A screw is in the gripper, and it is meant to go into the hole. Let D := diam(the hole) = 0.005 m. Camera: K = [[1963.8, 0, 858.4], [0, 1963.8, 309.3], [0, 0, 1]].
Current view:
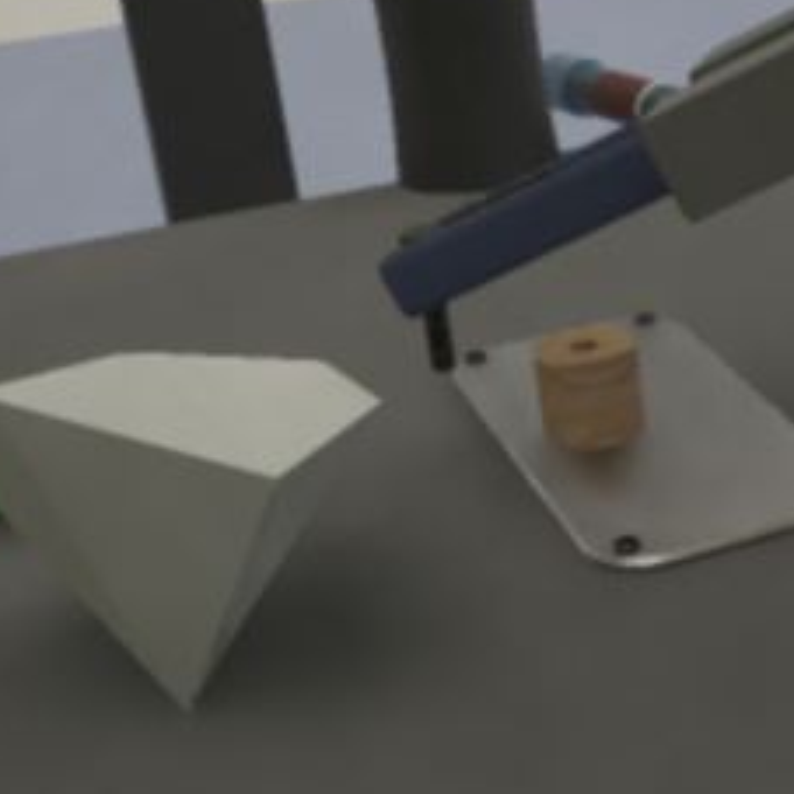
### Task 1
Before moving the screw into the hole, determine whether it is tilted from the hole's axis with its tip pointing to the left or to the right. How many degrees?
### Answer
0 degrees
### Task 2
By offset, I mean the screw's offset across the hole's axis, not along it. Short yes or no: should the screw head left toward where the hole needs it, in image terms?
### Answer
No
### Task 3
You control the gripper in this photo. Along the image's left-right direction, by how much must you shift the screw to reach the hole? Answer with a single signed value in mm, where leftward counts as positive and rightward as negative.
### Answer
-22 mm
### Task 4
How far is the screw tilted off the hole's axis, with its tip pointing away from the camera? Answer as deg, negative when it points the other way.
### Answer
0
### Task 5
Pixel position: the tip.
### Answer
(444, 368)
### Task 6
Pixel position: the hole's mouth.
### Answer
(584, 346)
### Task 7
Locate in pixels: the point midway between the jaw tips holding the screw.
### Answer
(414, 273)
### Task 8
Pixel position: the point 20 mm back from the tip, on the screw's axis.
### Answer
(424, 247)
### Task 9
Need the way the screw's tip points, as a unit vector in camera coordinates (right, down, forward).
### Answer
[0.07, 0.93, 0.36]
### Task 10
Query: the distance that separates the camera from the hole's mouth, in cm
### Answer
31.6 cm
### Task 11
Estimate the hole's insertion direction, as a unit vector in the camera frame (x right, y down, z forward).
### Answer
[0.07, 0.93, 0.36]
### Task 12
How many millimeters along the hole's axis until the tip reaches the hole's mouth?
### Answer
1 mm
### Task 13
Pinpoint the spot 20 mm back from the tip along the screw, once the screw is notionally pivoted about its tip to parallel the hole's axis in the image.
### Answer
(424, 247)
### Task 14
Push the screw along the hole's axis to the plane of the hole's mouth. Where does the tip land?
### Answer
(445, 374)
